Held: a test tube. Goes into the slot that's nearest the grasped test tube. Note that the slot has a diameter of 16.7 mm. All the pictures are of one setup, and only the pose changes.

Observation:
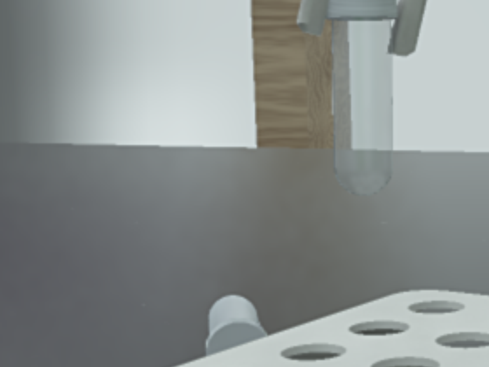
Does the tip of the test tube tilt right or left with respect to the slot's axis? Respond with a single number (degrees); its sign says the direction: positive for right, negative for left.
-1
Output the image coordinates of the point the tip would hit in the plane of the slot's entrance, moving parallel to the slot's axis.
(368, 327)
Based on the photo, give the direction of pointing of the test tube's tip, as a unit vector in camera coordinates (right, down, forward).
[0.01, 1.00, 0.05]
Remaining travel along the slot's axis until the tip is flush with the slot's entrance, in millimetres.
36.0 mm

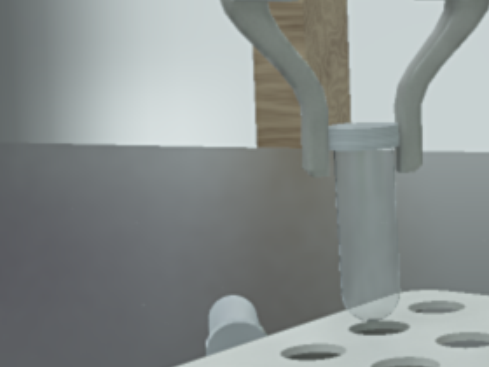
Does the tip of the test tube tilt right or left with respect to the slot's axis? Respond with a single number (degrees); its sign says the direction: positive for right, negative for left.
1
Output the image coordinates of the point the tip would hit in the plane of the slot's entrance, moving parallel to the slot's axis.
(372, 328)
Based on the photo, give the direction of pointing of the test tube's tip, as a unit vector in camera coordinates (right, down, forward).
[0.04, 0.99, 0.11]
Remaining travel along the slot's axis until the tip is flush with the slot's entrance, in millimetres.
2.3 mm

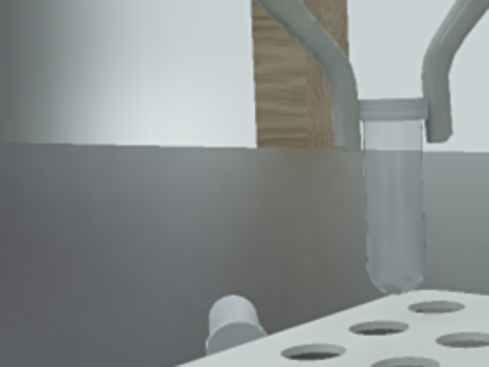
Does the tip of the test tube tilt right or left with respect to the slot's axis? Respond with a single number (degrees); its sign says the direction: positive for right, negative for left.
0
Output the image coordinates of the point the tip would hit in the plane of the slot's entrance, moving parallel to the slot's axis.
(398, 326)
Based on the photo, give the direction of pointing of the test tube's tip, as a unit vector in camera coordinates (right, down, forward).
[0.03, 1.00, 0.07]
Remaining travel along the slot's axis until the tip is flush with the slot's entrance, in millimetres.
8.9 mm

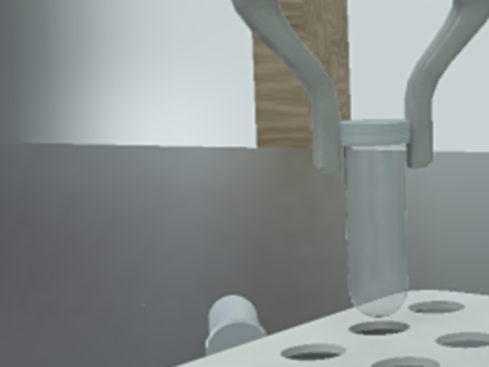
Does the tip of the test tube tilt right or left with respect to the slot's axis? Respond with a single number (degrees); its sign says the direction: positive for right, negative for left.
0
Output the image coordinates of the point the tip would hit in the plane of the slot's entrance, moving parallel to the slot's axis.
(379, 328)
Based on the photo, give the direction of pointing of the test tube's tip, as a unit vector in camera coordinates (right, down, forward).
[0.02, 0.99, 0.11]
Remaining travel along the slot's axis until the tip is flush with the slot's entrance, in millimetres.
3.2 mm

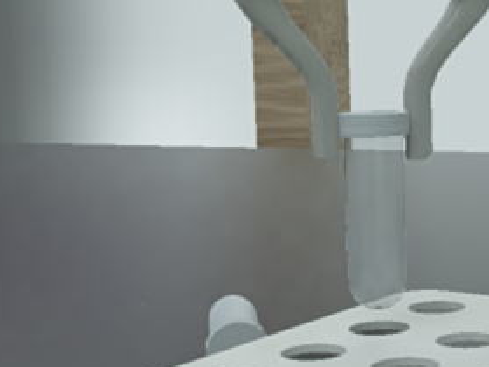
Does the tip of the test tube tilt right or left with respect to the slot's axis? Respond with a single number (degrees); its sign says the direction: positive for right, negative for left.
0
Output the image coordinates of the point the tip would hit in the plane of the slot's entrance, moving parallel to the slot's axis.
(379, 327)
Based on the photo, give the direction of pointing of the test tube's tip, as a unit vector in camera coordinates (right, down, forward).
[0.02, 0.99, 0.11]
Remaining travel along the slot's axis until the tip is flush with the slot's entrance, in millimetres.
5.4 mm

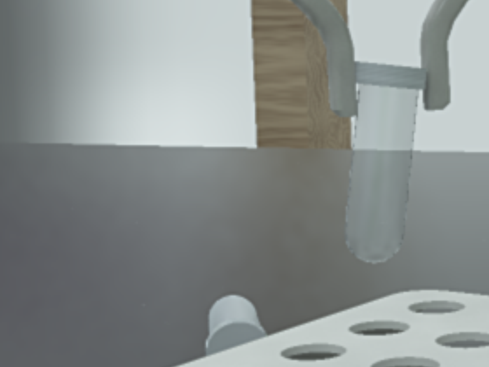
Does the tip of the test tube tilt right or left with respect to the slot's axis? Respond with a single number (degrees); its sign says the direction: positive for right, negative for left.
-7
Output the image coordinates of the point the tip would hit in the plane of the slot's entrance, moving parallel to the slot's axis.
(373, 329)
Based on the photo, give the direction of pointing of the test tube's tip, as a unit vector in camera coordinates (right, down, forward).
[-0.10, 0.99, 0.06]
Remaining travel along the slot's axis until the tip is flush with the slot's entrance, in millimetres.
18.4 mm

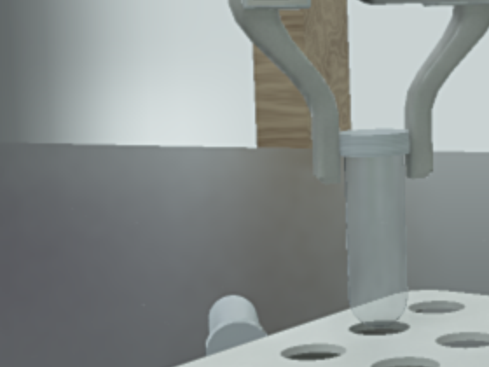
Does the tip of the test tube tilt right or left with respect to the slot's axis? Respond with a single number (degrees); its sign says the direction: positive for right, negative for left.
0
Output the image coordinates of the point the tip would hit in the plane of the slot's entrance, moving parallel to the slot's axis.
(379, 327)
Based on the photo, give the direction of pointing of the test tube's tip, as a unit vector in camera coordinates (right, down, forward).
[0.02, 0.99, 0.11]
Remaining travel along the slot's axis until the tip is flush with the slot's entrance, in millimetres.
0.4 mm

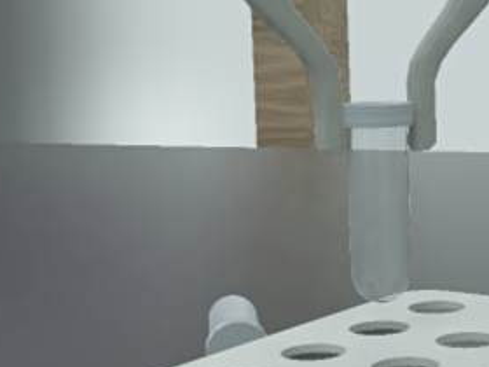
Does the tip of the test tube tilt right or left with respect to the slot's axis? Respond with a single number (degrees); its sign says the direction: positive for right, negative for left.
0
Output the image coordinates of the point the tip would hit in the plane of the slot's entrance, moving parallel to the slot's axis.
(383, 332)
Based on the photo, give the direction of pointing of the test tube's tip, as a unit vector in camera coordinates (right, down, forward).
[0.02, 0.99, 0.11]
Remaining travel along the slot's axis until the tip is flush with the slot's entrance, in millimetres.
8.2 mm
